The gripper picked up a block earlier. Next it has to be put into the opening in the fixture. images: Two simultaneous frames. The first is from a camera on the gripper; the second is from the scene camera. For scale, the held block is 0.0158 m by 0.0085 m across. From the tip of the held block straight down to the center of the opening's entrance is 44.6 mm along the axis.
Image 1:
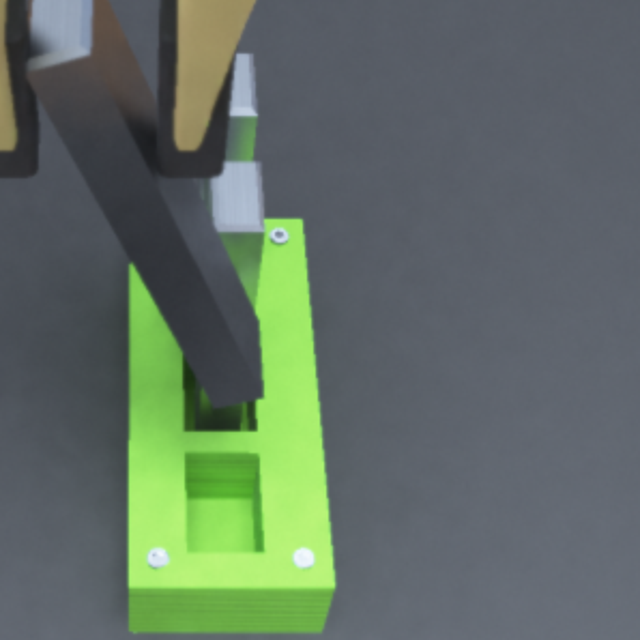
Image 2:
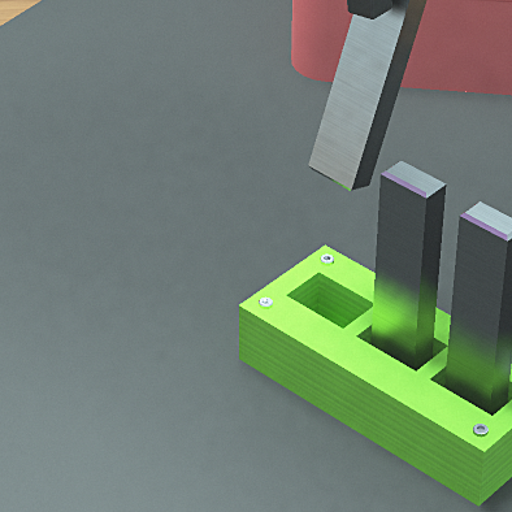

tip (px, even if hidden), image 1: (238, 367)
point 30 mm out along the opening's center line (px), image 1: (233, 418)
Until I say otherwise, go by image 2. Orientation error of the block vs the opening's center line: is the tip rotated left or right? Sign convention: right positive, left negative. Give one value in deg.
-14
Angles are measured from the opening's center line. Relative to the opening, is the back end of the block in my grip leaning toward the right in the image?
Yes
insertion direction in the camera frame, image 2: [-0.03, 0.80, 0.60]
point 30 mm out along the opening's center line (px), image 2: (334, 218)
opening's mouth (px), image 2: (330, 299)
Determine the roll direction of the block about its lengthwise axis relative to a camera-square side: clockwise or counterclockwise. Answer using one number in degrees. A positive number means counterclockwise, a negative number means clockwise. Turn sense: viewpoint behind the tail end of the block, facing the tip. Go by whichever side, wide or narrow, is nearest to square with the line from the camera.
-32
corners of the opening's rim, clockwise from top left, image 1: (184, 452), (259, 452), (264, 553), (186, 553)
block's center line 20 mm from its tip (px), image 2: (357, 113)
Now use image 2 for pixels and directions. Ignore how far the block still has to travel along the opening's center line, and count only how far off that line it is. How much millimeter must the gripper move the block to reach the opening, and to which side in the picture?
1 mm to the left
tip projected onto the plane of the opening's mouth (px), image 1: (223, 497)
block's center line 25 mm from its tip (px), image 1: (192, 276)
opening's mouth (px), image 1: (223, 501)
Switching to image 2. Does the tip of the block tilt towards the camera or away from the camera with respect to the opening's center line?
towards
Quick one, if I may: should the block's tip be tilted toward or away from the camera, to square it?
Away
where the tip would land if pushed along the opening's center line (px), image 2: (332, 301)
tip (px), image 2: (337, 178)
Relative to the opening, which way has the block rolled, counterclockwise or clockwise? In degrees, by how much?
0°
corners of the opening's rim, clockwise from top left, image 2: (285, 295), (318, 271), (375, 304), (343, 328)
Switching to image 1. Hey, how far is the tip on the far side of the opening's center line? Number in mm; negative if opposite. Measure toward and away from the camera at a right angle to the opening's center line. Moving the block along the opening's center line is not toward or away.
1
